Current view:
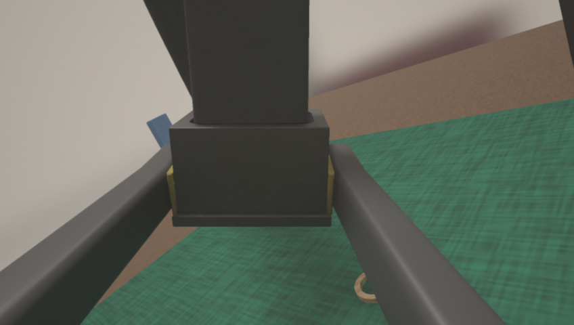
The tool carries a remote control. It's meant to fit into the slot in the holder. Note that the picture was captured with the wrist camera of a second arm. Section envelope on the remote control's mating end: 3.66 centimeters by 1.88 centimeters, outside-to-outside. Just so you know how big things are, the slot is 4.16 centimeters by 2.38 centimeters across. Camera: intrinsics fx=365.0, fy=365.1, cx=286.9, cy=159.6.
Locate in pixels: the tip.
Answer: (253,118)
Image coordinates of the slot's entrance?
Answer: (253,116)
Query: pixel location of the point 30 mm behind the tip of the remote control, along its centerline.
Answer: (249,24)
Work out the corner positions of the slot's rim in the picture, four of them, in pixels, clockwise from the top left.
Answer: (185,124), (202,110), (310,110), (315,124)
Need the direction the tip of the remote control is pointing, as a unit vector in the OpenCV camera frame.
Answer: [0.01, 0.95, 0.30]
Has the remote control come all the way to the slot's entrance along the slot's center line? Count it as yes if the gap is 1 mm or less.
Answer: yes
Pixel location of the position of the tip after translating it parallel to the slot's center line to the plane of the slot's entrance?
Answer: (253,119)
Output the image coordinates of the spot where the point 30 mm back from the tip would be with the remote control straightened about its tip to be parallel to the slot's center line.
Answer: (250,24)
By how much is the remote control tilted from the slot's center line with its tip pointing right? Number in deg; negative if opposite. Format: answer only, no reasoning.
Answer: 0
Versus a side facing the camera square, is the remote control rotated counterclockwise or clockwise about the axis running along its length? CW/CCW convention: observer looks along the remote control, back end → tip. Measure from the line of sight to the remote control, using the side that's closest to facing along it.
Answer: clockwise
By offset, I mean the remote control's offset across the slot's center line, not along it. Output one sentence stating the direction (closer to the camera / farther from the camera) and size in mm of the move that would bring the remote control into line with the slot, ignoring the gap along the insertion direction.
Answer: Move it 5.0 mm farther from the camera.
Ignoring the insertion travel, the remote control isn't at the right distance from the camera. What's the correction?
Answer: Move it farther from the camera.
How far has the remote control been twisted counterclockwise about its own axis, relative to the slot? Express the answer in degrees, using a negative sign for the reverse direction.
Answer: 0
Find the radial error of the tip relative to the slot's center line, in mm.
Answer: 5.0 mm
